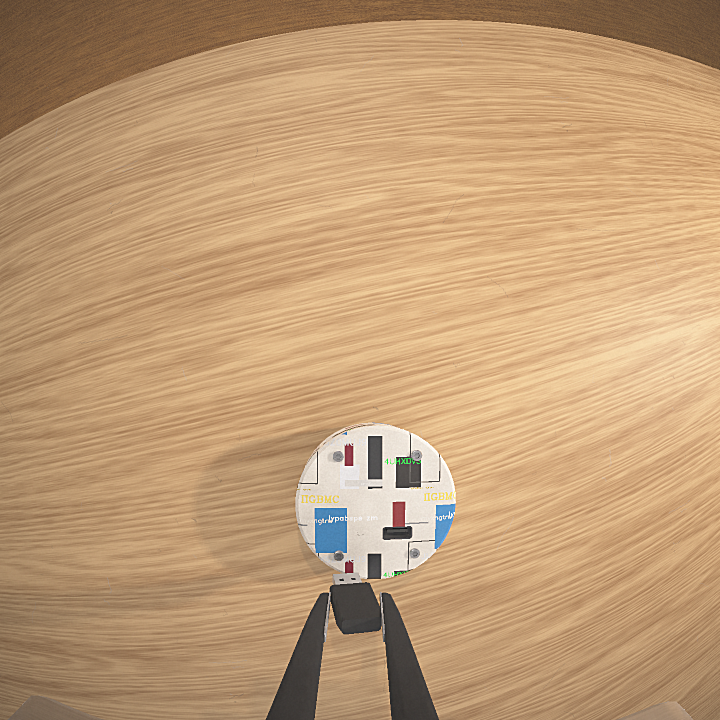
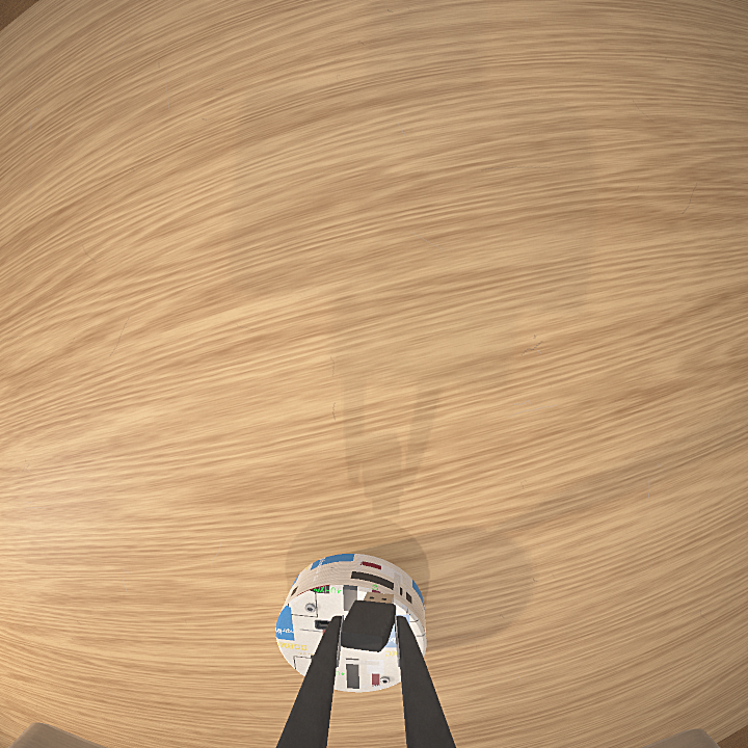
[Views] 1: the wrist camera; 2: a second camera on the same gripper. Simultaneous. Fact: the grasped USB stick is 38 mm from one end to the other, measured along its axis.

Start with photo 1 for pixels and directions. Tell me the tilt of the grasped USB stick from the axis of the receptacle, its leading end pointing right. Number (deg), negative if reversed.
-6
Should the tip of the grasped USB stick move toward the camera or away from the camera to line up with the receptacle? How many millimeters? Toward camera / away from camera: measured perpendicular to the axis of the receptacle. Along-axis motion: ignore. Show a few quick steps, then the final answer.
Photo 1: leading end at (345, 577), receptacle at (397, 533)
Photo 2: leading end at (380, 597), receptacle at (329, 625)
Let g be the gap along the axis, d the offset away from photo 1's camera, and s the offset to the right in photo 1
s ≈ -28.2 mm
In photo 1 it looks 8.4 mm out along the axis: 0.35 g + 0.92 d + 0.2 s = 8.4
In photo 2 it looks -17.8 mm out along the axis: 0.65 g - 0.68 d + 0.34 s = -17.8
Solving: g = 2.4 mm, d = 14.4 mm
So: Toward, 14.4 mm
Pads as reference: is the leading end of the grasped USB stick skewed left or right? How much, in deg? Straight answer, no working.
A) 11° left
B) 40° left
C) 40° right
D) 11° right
A
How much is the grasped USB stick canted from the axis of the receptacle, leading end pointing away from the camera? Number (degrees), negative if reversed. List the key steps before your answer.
Leading end at (345, 577)
30 mm back along its center line: (357, 614)
If it were straight, that would be at (347, 607)
The difference has a component of 10.4 px away from the camera
At about 2.12 px/mm, that's 10.4 / 2.12 = 4.9 mm
Its tail end leans asin(4.9 / 30) = 9° that way, so its leading end points toward the camera
So: -9
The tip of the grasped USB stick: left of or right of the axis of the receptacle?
Left
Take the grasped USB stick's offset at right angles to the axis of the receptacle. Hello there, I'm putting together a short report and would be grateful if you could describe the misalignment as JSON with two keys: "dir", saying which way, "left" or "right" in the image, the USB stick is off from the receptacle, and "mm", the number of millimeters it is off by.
{"dir": "left", "mm": 28.2}
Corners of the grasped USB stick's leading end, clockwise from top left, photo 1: (332, 573), (358, 572), (358, 580), (332, 581)
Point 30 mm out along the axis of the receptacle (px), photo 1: (409, 556)
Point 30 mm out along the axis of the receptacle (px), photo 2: (318, 668)
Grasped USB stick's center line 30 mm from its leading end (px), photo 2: (365, 631)
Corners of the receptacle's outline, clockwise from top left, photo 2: (315, 620), (342, 622), (342, 630), (316, 628)
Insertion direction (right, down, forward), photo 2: [0.07, -0.10, 0.99]
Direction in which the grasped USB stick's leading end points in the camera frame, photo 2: [0.20, 0.03, 0.98]
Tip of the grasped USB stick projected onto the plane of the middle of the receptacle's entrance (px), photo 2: (380, 594)
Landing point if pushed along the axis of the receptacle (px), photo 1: (345, 575)
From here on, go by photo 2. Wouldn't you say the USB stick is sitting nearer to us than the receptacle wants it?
Yes
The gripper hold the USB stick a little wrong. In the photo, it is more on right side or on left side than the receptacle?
Right side
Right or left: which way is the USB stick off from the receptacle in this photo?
It's off to the right.
